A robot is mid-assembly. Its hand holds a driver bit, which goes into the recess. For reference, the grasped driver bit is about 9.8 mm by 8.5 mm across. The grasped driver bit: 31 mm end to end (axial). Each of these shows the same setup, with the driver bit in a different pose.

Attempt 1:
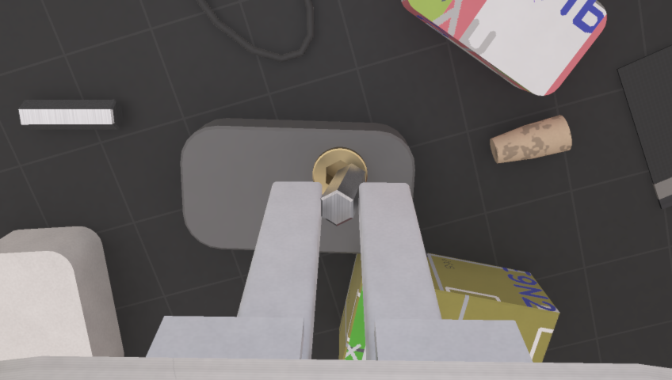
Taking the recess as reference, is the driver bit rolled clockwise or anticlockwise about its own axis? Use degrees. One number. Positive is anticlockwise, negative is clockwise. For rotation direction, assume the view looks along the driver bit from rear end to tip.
2
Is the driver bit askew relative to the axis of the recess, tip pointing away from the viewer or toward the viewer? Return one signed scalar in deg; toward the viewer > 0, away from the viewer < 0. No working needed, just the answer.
-1
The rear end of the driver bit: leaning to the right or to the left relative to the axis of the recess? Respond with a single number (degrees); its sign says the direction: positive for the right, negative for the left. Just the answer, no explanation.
-8
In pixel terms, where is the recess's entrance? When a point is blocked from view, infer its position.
(339, 175)

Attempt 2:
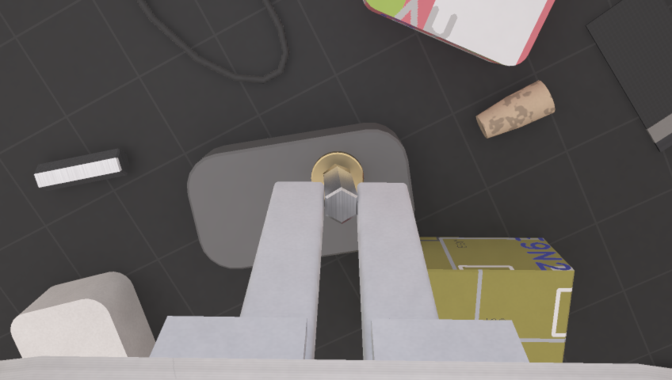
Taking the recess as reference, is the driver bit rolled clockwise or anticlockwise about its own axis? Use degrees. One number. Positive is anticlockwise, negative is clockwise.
-9
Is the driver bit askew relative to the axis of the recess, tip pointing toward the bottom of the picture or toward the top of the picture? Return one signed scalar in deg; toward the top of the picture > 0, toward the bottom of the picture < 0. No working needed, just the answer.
-3
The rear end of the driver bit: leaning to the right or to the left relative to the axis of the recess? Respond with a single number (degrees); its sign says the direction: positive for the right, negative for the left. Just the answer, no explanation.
3
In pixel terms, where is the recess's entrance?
(337, 178)

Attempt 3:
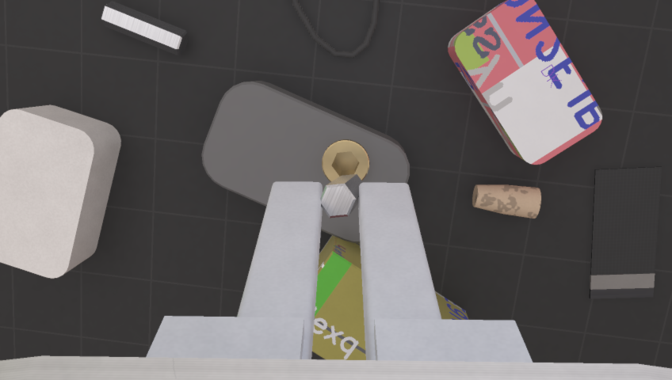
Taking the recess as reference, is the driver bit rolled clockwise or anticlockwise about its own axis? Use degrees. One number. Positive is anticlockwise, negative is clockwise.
1
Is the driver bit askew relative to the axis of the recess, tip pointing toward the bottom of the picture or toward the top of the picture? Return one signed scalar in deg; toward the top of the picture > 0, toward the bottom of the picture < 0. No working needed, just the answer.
-6
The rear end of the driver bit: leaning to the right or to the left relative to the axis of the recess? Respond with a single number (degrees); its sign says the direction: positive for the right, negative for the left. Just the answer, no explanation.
-5
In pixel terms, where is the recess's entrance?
(345, 164)

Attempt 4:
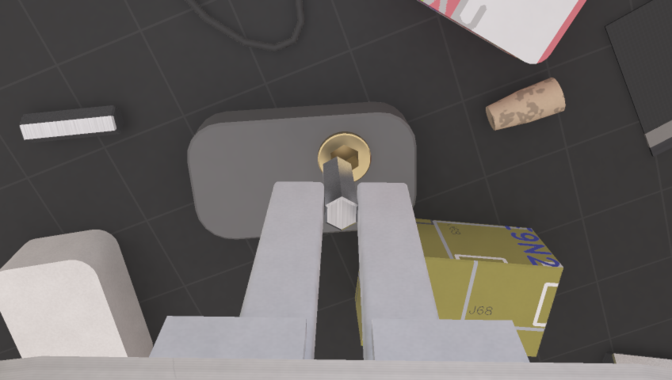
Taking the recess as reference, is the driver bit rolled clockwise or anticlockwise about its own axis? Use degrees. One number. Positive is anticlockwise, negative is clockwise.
-4
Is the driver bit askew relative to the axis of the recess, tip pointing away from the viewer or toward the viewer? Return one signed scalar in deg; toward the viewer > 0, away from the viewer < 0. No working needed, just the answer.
1
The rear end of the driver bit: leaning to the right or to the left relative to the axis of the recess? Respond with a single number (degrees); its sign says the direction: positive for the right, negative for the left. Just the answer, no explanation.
0
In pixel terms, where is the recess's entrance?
(344, 159)

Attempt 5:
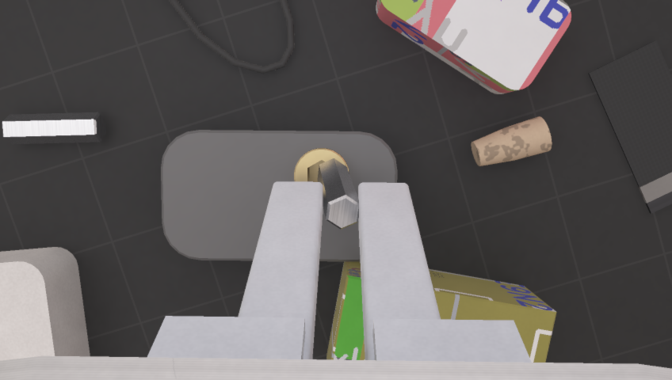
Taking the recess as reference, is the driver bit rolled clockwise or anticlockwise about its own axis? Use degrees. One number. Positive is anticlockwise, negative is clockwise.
-6
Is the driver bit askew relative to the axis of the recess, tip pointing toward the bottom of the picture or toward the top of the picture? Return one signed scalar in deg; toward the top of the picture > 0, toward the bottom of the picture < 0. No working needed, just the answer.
16
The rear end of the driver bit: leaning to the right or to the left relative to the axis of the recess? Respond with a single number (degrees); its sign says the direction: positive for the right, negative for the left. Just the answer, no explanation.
6
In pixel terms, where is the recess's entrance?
(321, 176)

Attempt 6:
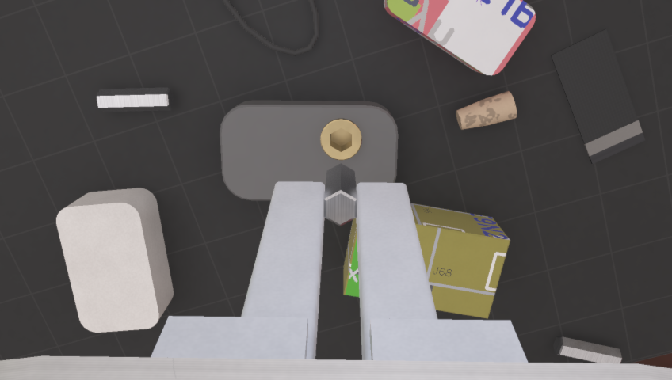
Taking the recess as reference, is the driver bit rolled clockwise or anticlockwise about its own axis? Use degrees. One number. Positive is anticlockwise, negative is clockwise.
0
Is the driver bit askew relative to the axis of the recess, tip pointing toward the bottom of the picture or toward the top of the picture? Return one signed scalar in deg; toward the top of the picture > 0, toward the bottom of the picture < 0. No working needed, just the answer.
0
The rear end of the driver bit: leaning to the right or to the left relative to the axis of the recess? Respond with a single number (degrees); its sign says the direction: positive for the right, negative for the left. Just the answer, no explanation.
0
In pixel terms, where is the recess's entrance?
(341, 140)
